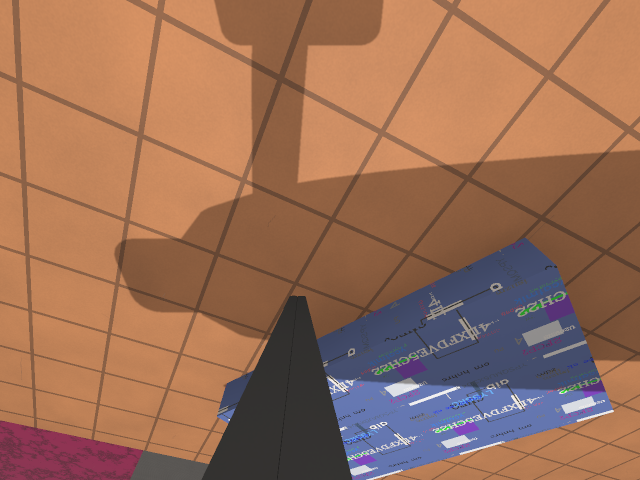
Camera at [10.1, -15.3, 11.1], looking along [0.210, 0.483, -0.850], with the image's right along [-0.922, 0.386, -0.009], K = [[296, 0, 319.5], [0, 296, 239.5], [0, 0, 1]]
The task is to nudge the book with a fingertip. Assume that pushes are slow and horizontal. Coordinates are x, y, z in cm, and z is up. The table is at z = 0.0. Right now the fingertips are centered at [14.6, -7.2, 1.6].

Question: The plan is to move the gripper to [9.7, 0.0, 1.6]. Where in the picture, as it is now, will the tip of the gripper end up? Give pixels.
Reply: [443, 371]

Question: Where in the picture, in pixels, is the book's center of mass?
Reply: [407, 396]

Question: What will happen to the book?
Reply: It slides, and turns clockwise by about 20° (seen from above).
